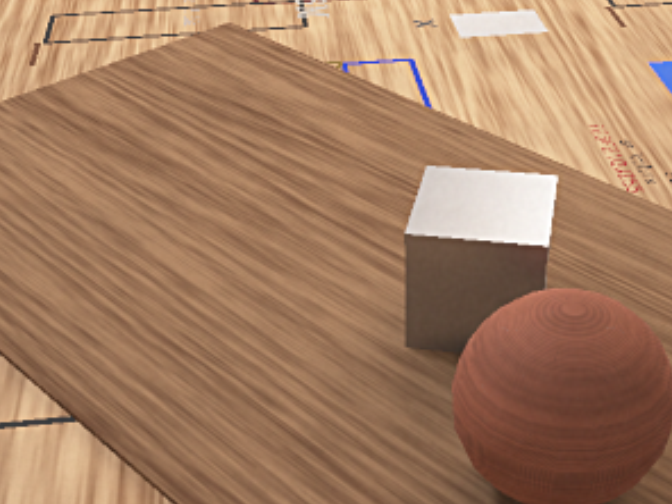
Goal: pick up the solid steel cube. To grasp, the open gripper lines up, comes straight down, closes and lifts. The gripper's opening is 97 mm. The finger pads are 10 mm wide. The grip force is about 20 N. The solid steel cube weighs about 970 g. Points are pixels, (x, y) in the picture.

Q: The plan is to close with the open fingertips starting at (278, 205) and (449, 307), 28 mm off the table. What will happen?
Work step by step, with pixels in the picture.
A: Way in: clear.
The fingers overlap it by 22 mm from their tips.
They only catch its edge, so the first finger pushes it aside.
Answer: A finger catches its edge, and pushes it aside.
